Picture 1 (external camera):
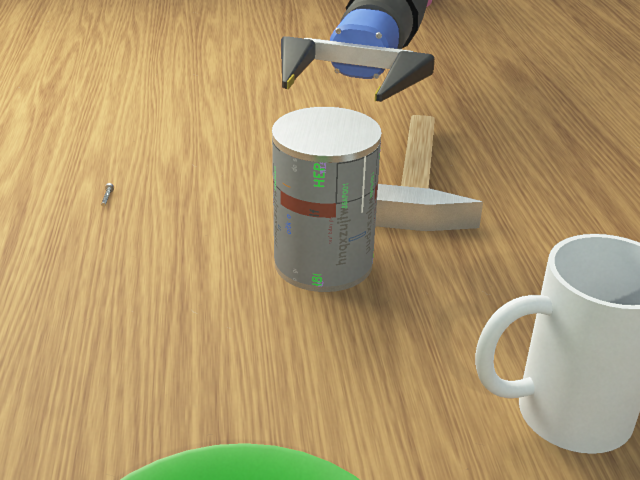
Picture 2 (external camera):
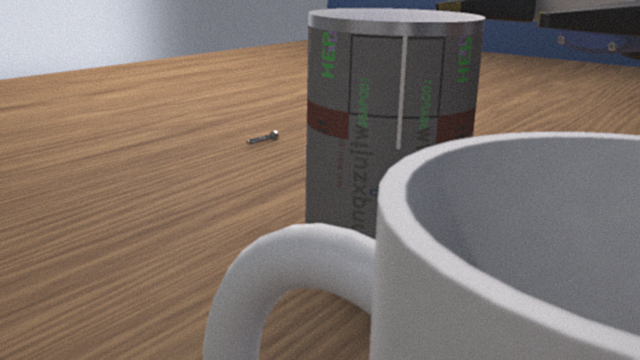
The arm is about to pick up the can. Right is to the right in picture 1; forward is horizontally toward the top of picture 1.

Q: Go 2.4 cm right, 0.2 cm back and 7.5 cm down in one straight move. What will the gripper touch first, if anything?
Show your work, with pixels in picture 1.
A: Path of the gripper's tip: [331, 91] to [358, 179]
Height above the table: 10.8 cm to 3.3 cm
After 6.8 cm, the body of the gripper hits the hammer at [411, 116].
Answer: The hammer
